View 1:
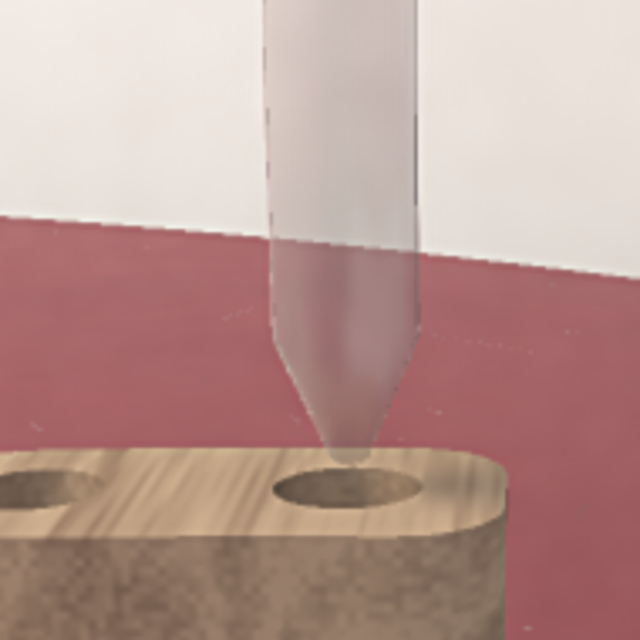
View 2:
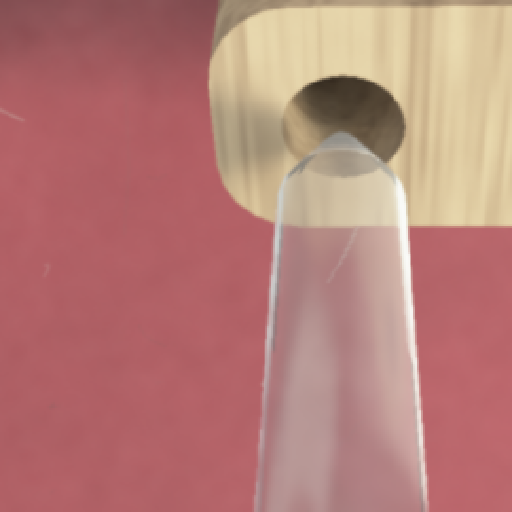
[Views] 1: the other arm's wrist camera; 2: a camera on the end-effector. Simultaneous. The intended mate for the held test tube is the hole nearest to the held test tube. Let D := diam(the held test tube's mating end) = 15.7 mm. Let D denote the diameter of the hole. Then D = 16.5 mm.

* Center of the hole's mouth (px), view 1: x=347, y=487
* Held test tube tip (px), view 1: x=349, y=458
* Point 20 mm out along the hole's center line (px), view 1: x=345, y=307
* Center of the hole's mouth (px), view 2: x=343, y=128
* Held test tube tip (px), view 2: x=341, y=145
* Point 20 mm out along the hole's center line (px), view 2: x=342, y=226
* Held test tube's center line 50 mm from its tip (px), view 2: x=341, y=406
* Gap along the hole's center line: 3.2 mm
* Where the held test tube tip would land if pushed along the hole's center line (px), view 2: x=341, y=130
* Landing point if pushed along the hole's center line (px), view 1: x=350, y=486

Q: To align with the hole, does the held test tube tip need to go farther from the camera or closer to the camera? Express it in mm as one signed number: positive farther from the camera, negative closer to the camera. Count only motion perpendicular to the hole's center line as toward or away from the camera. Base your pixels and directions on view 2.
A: -0.3

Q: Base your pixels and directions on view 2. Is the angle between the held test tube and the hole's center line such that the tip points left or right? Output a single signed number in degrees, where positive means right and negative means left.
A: 0

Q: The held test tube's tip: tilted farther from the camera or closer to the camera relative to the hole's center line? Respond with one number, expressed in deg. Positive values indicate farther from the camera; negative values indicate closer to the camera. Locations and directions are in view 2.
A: 6

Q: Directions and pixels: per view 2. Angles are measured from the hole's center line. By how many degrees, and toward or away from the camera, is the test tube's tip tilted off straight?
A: 6 degrees, away from the camera.
